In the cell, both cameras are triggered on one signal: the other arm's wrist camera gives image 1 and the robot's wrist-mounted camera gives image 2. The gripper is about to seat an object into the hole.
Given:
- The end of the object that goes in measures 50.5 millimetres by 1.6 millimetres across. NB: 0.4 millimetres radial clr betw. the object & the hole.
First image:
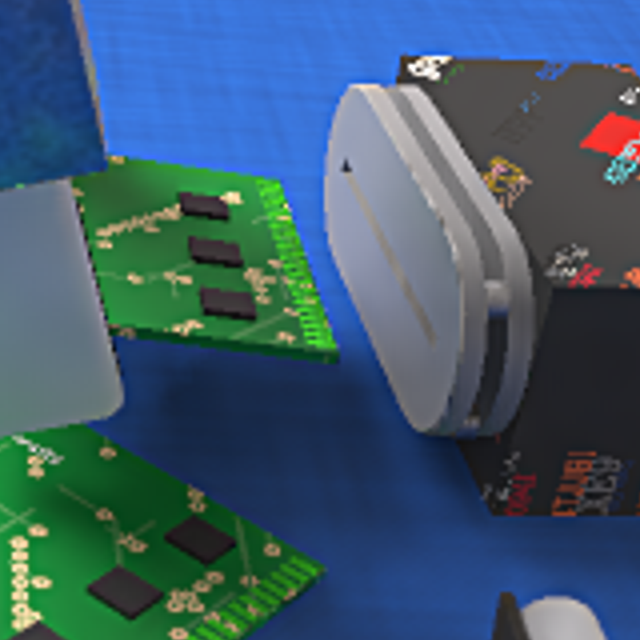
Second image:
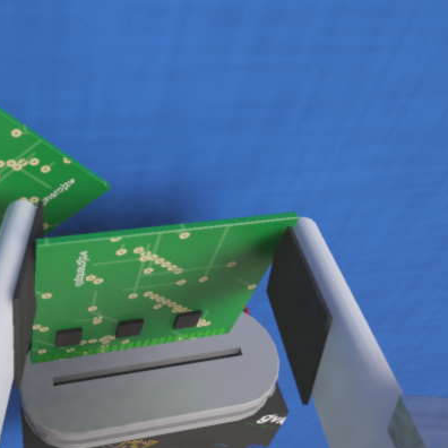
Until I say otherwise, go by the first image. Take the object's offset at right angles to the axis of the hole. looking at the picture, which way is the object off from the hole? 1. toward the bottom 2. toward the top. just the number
1
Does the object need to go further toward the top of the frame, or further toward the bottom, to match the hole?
Further toward the top
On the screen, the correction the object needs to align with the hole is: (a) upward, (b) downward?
(a) upward
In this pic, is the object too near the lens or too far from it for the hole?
Too near
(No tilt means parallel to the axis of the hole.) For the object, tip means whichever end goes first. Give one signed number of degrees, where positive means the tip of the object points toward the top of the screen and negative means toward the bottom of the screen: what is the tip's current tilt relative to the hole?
-6
